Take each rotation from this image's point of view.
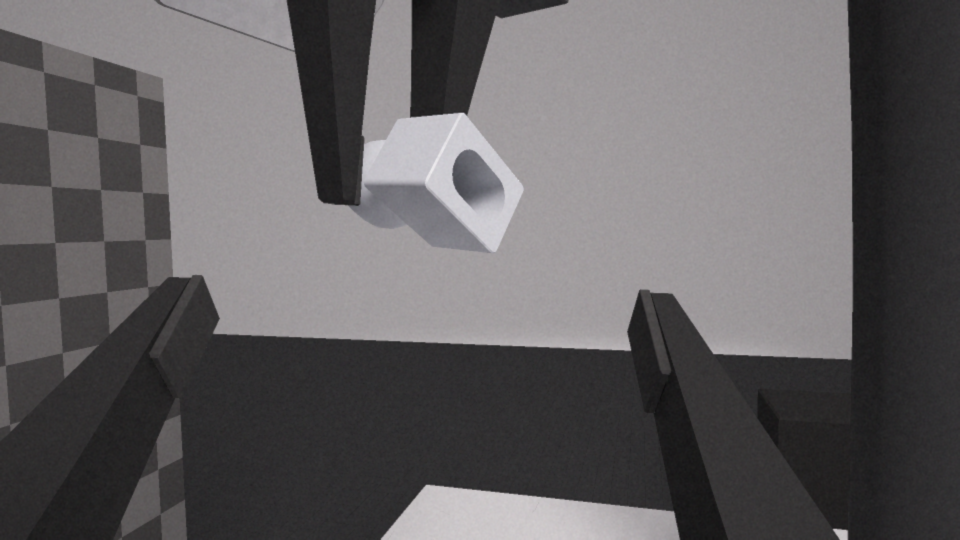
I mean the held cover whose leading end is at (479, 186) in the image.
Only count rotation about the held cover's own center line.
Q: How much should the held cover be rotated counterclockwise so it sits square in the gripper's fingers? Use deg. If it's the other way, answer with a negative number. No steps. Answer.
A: +30
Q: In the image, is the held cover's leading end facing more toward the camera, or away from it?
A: toward
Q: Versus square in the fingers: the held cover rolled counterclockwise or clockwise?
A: clockwise
